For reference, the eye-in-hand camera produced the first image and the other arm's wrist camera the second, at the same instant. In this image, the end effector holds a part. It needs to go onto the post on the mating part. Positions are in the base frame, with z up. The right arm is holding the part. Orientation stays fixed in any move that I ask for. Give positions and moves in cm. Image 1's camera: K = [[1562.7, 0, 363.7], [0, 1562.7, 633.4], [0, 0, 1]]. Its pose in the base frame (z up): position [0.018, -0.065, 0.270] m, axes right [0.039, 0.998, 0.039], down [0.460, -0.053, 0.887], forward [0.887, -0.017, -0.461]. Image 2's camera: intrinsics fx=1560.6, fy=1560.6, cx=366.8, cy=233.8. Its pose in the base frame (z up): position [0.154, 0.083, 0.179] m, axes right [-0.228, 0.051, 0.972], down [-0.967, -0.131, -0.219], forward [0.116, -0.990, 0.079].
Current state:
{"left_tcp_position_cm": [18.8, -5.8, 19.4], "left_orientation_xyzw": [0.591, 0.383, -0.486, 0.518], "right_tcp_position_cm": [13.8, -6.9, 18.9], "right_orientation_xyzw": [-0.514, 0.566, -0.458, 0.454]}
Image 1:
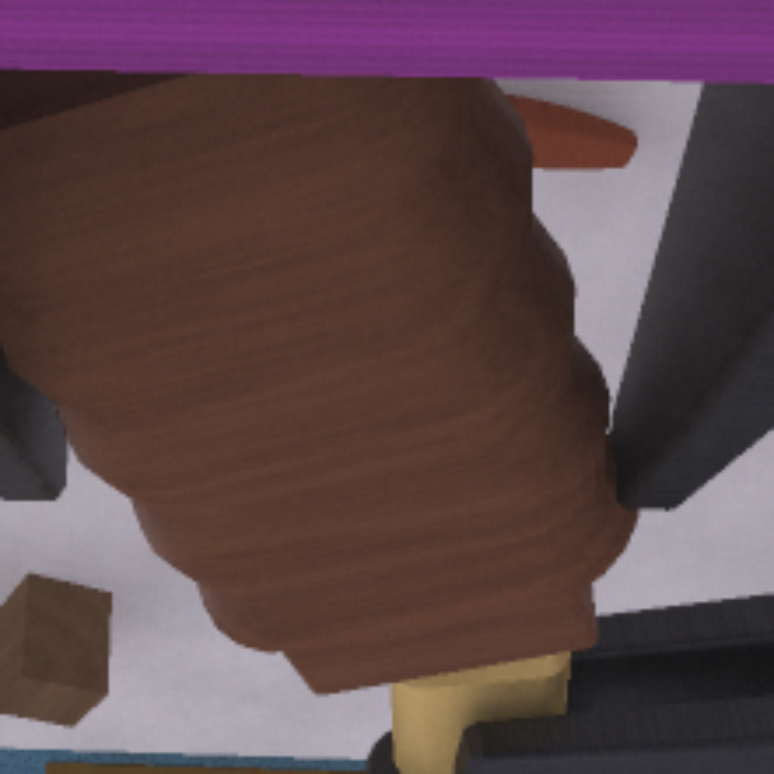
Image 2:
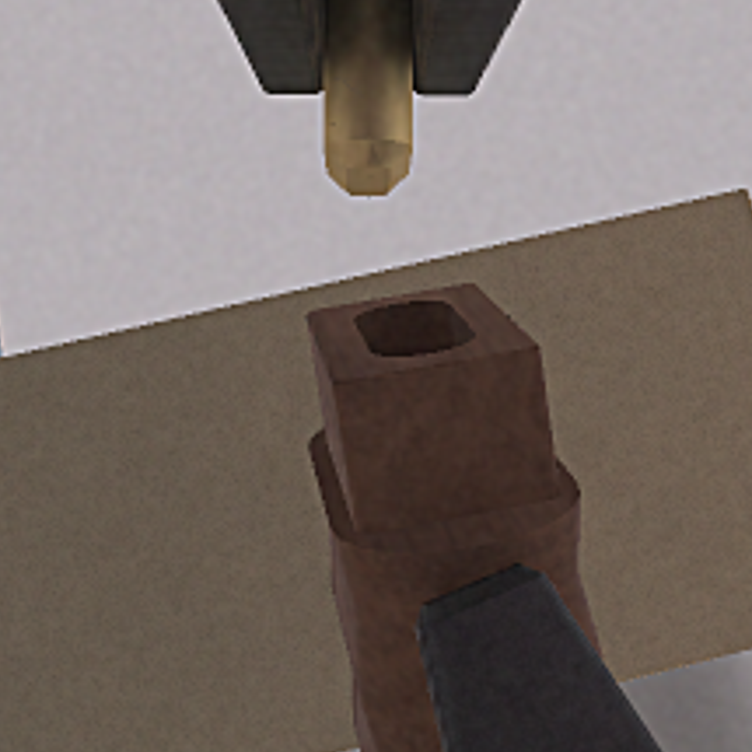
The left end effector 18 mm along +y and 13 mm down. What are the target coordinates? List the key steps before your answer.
Now at [18.8, -5.8, 19.4]
Move by [0.0, 1.8, -1.3]
x: 18.8 + 0.0 = 18.8
y: -5.8 + 1.8 = -4.0
z: 19.4 - 1.3 = 18.1
Final answer: [18.8, -4.0, 18.1]
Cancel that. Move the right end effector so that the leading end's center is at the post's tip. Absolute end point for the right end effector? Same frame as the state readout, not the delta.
[15.1, -6.5, 18.8]
